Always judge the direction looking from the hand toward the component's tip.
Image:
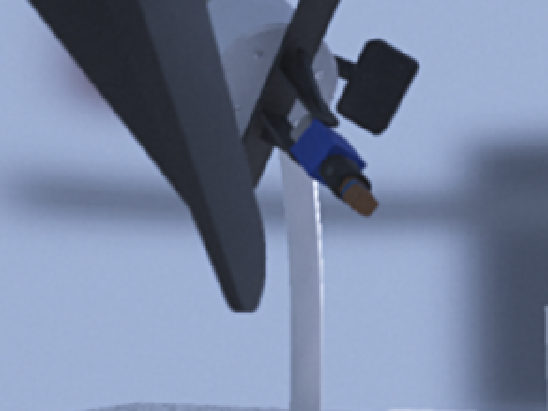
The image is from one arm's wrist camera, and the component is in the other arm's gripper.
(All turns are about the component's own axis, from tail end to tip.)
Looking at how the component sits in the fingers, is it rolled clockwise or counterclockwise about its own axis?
counterclockwise
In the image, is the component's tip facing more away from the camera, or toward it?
toward
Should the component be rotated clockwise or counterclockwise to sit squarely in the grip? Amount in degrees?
clockwise, 16°
